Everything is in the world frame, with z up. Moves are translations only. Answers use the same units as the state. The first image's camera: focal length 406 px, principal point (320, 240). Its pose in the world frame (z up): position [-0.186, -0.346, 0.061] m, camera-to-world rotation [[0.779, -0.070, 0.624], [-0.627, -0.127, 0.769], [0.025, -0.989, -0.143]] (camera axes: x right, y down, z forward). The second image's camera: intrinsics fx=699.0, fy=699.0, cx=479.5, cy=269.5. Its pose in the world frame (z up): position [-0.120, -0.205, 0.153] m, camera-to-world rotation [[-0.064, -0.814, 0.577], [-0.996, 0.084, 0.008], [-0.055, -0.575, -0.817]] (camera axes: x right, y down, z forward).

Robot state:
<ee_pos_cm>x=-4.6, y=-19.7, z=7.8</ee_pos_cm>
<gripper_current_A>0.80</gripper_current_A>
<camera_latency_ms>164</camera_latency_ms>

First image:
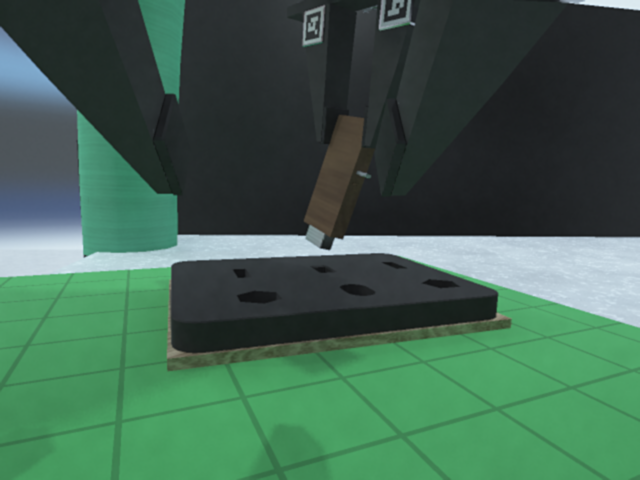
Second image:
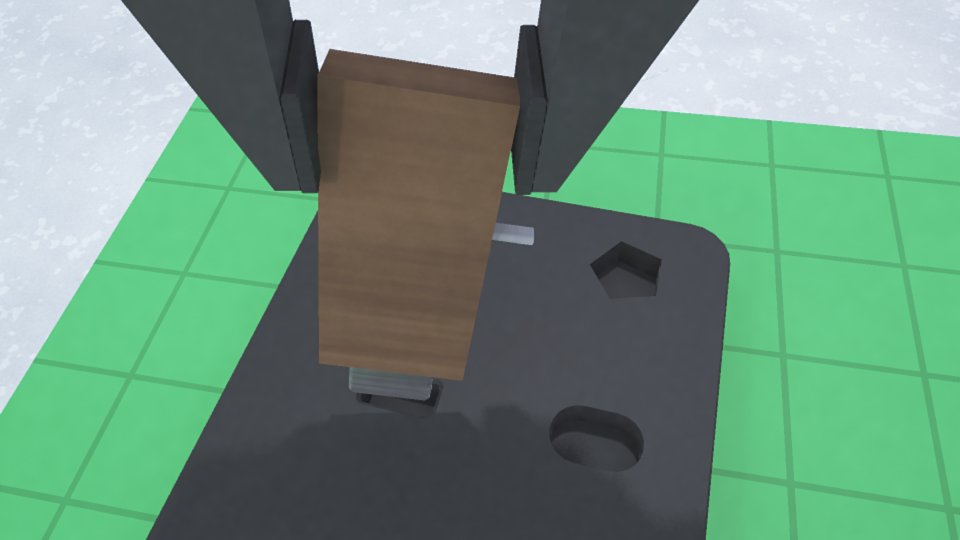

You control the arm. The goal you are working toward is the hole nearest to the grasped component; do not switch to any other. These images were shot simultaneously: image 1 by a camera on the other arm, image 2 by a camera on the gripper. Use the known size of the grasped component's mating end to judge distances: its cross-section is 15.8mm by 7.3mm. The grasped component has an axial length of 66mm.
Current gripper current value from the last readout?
0.80 A
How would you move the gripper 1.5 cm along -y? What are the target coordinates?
x=-4.6, y=-21.2, z=7.8
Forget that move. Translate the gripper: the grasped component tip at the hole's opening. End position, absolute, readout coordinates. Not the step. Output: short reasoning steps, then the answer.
Now at x=-4.6, y=-19.7, z=7.8
Move by x=0.4, y=0.0, z=-1.3
x: -4.6 + 0.4 = -4.2
y: -19.7 + 0.0 = -19.7
z: 7.8 - 1.3 = 6.5
Final answer: x=-4.2, y=-19.7, z=6.5
